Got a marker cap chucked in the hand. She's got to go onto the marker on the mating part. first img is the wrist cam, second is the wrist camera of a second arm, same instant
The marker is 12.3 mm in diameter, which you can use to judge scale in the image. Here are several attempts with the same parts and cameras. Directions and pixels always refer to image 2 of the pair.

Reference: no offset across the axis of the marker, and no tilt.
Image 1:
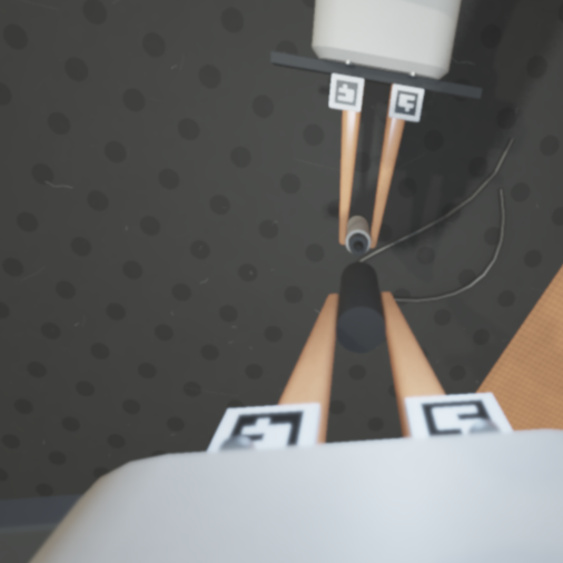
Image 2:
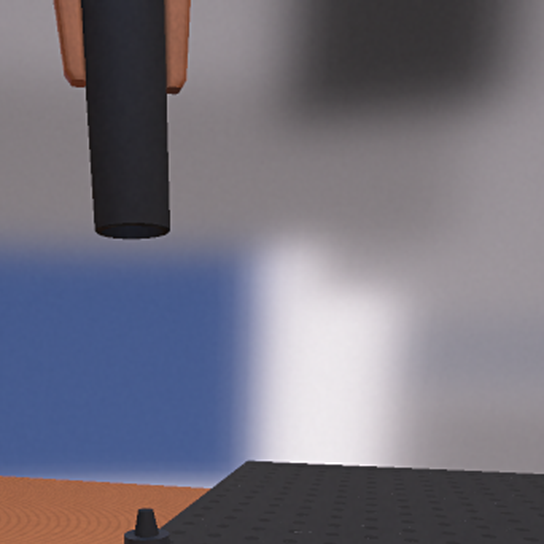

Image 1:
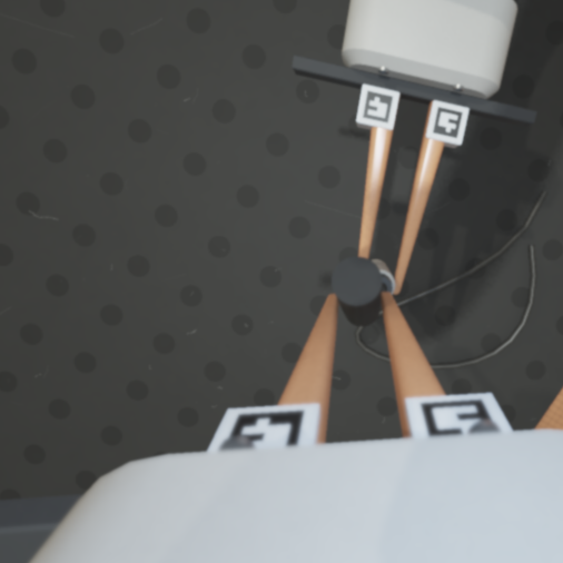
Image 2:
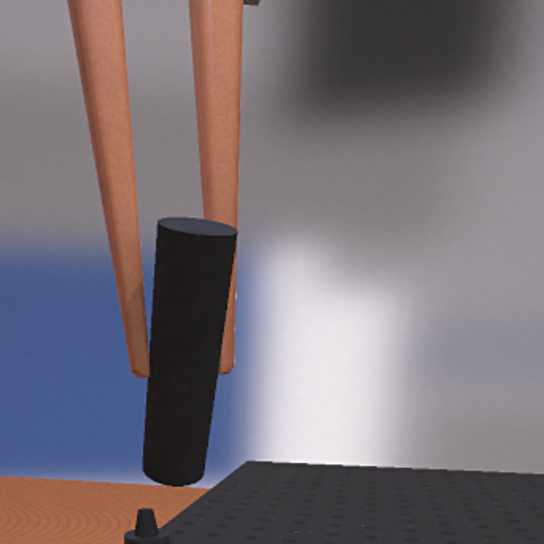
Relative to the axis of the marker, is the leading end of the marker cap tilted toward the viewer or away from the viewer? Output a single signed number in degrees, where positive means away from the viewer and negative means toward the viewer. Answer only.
21

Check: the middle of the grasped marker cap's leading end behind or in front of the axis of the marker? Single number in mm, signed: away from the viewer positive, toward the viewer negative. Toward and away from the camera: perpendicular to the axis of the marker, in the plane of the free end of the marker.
8.3

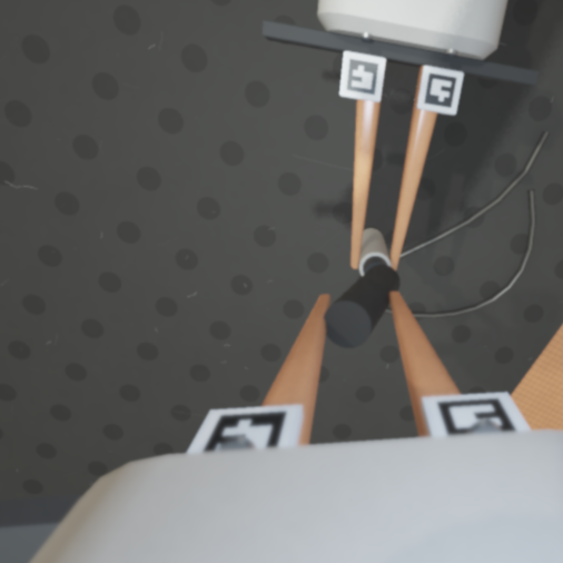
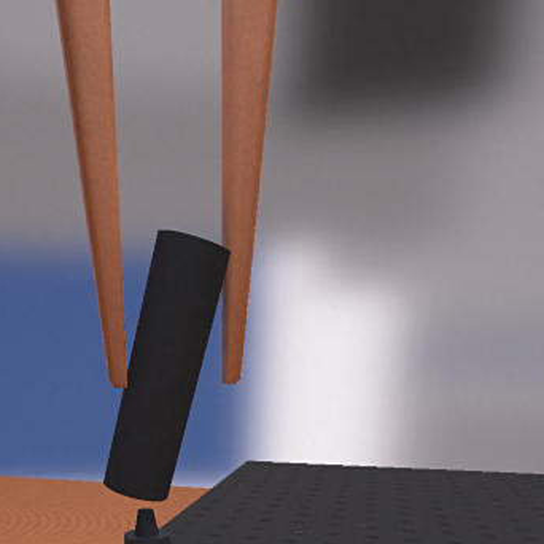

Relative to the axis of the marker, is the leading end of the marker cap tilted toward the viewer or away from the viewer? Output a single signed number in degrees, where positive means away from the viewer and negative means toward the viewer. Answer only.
2

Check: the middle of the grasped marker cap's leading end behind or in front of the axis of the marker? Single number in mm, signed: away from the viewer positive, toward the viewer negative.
-0.3

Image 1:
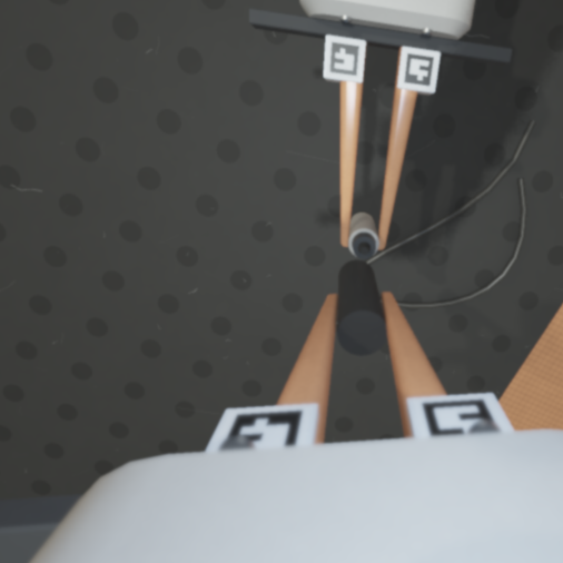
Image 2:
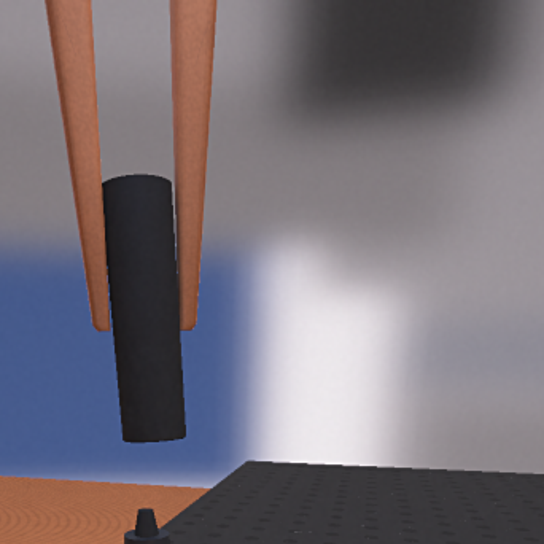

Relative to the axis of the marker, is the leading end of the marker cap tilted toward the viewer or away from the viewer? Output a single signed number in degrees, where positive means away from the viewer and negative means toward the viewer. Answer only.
-2

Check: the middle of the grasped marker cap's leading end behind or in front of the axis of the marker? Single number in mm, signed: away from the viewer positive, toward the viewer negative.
8.1

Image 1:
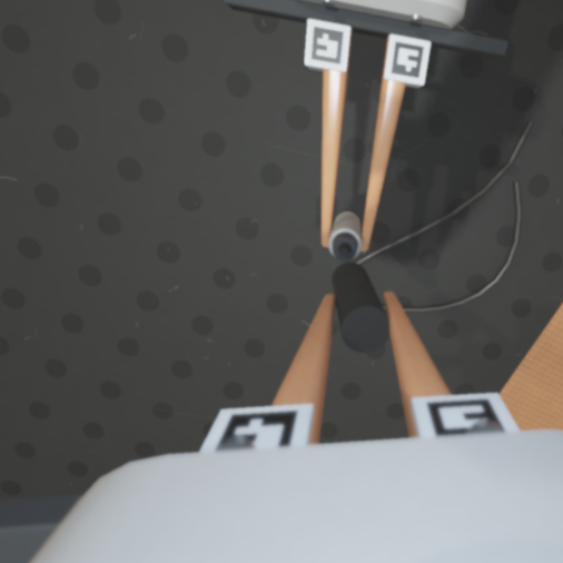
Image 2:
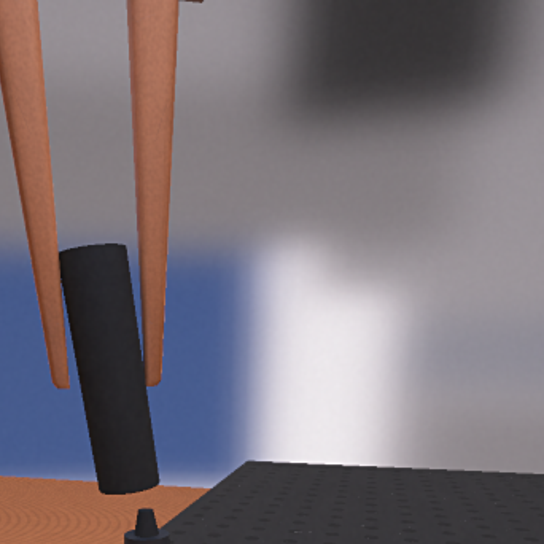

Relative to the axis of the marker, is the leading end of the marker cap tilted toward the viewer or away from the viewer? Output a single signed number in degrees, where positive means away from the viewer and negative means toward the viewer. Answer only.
1

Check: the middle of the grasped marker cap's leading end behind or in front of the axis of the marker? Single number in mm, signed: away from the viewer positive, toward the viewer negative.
10.7

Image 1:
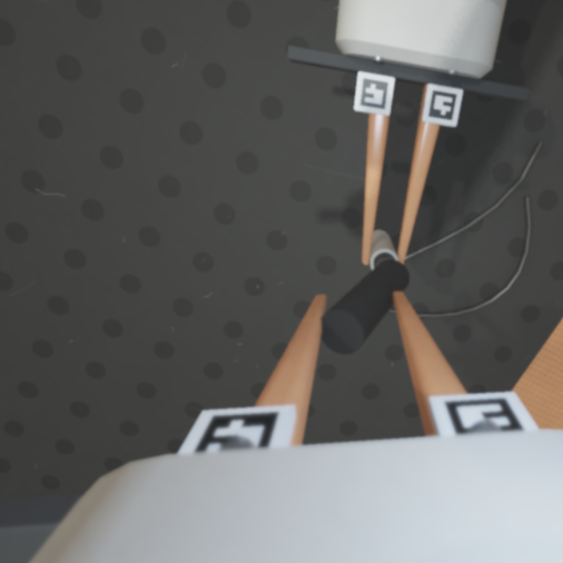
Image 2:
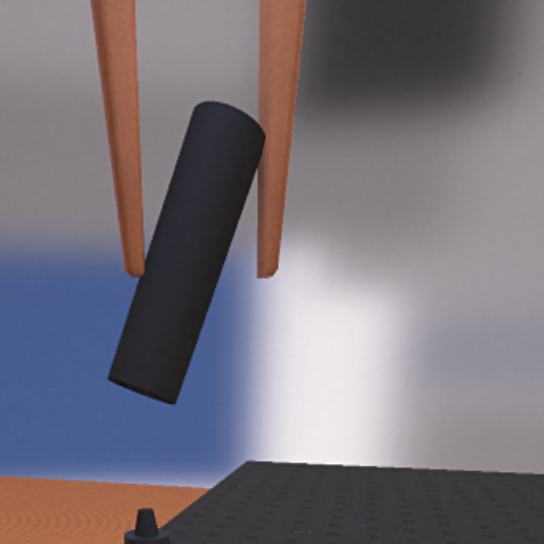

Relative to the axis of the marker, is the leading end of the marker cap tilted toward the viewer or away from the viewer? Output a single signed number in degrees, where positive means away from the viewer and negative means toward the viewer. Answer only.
-7

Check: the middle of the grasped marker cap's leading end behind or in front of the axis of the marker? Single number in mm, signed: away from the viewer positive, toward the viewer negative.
-5.7
